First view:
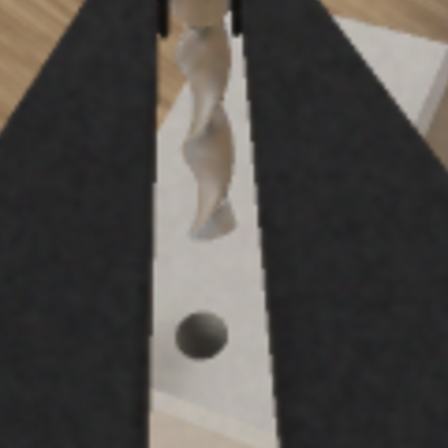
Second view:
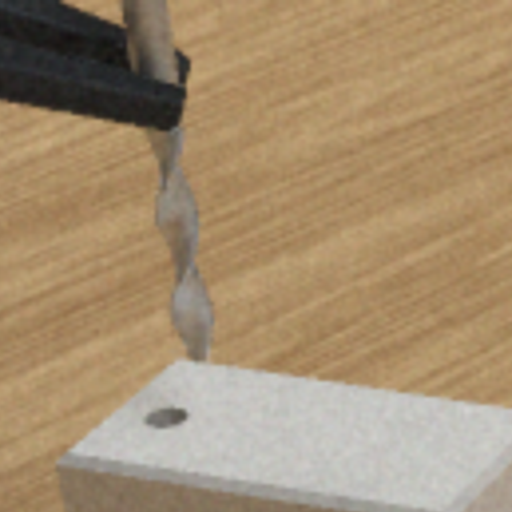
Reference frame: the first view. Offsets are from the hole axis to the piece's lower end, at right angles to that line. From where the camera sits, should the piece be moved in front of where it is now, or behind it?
in front
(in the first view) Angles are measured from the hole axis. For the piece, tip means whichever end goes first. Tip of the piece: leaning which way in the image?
Left
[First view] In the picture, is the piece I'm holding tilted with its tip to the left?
Yes
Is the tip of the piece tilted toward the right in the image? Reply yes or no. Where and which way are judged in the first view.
no
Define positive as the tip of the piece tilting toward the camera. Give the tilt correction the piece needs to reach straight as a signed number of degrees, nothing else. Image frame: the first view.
-2
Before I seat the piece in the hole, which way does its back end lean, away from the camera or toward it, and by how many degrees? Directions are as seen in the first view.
Away from the camera, by 2 degrees.
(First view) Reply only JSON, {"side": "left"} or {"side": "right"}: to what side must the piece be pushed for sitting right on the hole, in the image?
{"side": "left"}
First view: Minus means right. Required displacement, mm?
3.5 mm
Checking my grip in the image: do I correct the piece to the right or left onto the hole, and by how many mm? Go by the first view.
Left, 3.5 mm
